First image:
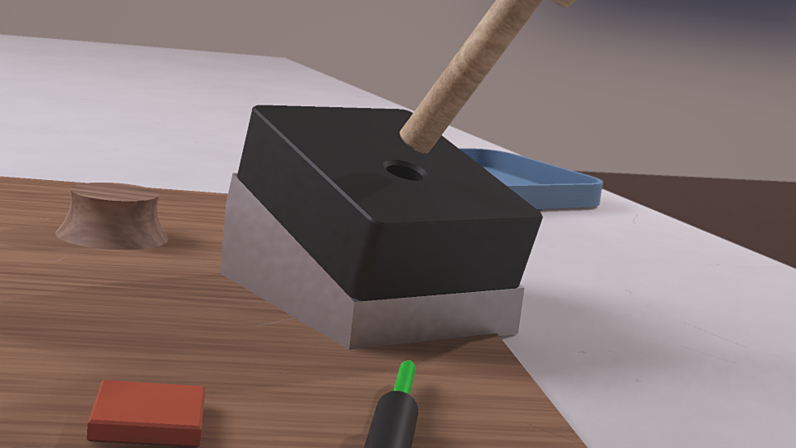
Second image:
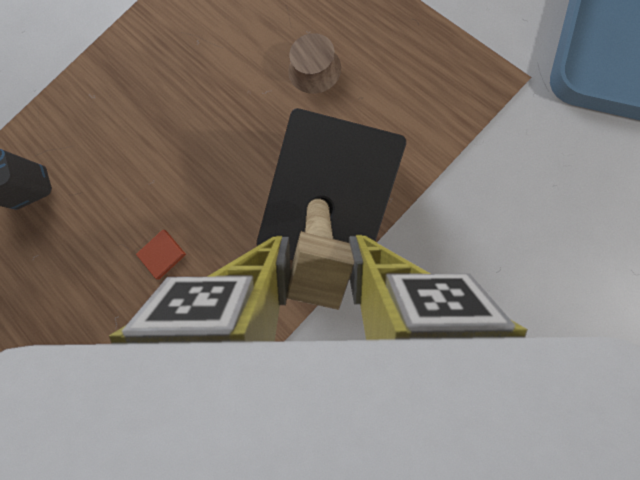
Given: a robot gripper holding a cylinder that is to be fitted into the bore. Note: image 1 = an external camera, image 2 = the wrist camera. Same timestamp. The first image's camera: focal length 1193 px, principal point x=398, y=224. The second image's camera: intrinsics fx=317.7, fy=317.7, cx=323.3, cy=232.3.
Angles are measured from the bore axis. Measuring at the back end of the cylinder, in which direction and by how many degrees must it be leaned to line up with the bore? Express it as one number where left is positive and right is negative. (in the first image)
+19°

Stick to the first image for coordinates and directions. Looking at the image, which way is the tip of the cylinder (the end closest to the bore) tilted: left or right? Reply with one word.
left

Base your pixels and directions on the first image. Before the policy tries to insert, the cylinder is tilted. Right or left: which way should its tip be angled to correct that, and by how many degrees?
Right, 19 degrees
